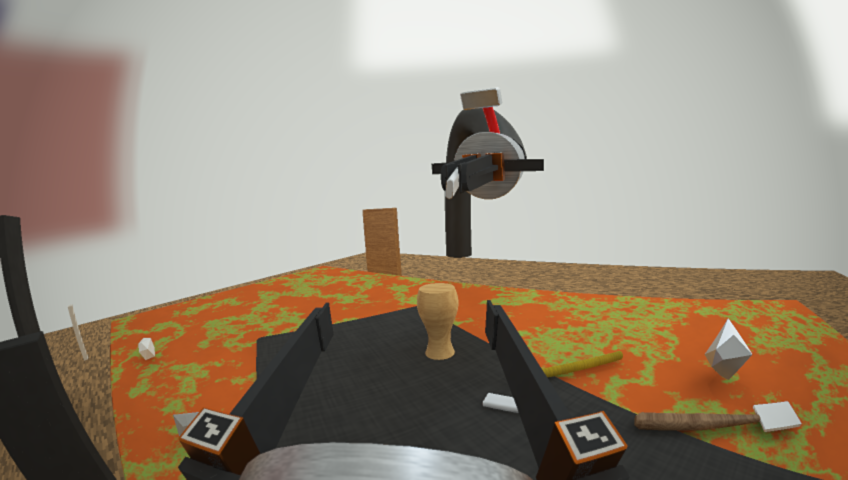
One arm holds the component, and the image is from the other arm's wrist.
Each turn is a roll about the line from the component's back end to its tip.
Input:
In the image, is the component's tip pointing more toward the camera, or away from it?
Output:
toward

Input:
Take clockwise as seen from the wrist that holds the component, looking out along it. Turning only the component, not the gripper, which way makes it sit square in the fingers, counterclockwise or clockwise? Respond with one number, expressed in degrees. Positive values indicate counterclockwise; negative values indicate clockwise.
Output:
-13
